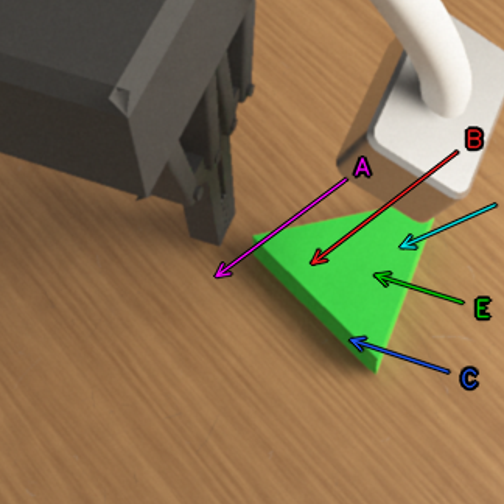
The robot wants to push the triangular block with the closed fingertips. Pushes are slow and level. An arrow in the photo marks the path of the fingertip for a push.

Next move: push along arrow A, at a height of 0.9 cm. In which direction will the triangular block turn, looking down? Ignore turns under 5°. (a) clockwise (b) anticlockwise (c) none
b
